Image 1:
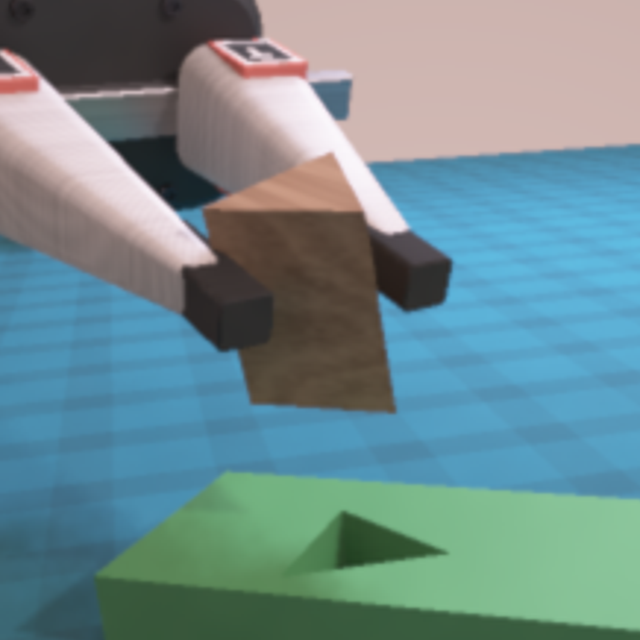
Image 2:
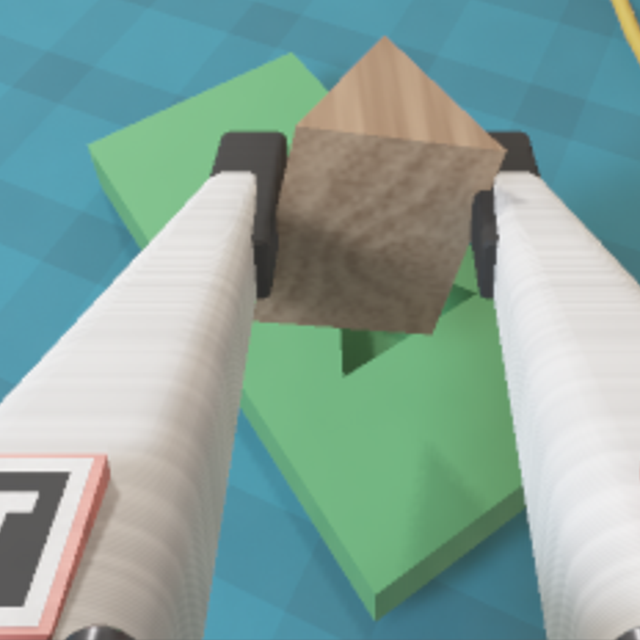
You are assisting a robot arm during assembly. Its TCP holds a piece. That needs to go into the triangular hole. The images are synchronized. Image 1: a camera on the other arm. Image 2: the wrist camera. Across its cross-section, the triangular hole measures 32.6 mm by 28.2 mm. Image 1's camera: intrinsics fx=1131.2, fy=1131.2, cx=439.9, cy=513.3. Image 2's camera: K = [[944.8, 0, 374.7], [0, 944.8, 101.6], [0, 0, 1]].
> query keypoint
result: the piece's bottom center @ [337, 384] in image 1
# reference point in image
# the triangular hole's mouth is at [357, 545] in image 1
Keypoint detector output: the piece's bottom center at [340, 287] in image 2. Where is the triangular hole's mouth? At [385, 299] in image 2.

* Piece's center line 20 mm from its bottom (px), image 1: [319, 292]
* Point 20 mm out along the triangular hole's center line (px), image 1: [350, 447]
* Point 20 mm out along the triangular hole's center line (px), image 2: [385, 241]
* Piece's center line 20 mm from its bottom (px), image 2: [366, 202]
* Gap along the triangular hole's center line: 27 mm
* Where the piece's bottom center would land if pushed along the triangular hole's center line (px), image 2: [344, 367]
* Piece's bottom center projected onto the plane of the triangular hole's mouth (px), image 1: [347, 513]

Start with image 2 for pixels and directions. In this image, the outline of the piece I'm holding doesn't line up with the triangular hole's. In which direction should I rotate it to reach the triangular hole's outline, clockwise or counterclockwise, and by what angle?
Counterclockwise, 30°.

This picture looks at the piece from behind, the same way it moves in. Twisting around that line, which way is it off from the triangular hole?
Clockwise.

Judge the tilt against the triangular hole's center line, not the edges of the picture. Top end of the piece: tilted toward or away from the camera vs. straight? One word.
away

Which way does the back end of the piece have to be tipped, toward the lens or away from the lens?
Toward the lens

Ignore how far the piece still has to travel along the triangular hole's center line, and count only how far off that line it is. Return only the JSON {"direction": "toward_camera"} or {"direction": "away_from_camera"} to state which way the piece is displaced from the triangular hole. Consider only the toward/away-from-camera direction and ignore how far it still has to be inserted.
{"direction": "toward_camera"}

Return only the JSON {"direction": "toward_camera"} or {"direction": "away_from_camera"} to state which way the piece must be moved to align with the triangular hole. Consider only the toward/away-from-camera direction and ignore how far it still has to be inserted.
{"direction": "away_from_camera"}

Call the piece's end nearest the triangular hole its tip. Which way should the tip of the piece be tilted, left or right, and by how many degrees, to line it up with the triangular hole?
Right, 13 degrees

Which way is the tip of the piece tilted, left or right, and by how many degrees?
Left, 13 degrees

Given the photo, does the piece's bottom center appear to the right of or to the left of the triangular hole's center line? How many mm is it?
Left, 8 mm

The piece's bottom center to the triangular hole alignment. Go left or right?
Right

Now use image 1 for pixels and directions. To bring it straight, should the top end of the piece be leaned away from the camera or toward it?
Lean it 15 degrees away from the camera.

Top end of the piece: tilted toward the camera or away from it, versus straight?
Toward
